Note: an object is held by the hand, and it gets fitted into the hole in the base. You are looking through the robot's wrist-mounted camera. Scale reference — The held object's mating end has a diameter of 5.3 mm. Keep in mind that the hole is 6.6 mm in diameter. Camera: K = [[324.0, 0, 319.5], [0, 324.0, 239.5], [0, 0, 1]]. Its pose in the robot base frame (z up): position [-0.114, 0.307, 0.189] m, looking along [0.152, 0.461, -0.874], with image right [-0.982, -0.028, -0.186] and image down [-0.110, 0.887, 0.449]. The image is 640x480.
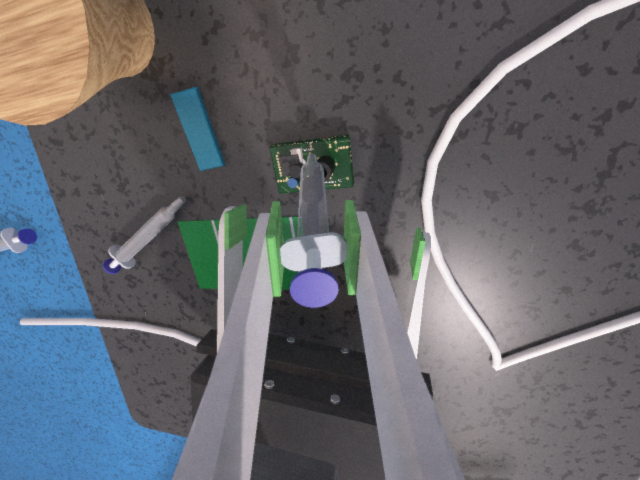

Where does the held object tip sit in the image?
(312,157)
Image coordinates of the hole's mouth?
(320,172)
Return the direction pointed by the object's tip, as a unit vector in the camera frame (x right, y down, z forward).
[-0.03, -0.57, 0.82]
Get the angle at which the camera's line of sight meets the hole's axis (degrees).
19
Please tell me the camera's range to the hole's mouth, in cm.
16.2 cm
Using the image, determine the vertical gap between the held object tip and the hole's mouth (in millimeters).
1
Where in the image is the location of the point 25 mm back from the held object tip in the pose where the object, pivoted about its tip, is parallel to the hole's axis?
(299,171)
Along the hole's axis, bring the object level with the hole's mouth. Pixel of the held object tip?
(312,157)
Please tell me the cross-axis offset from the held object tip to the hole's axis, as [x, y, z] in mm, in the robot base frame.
[-4.2, 7.3, 0.0]
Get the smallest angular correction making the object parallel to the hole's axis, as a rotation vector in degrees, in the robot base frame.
[7, 12, 0]
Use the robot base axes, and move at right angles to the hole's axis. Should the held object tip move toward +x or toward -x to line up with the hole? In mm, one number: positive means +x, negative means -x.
-4
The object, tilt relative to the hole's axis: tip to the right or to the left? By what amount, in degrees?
12° left
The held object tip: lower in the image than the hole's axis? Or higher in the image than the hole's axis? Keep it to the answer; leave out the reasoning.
higher
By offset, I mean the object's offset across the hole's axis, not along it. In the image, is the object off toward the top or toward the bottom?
Top
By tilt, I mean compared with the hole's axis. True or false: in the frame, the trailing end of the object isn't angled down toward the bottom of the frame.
False
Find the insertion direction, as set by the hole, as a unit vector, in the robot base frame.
[0.00, 0.00, -1.00]
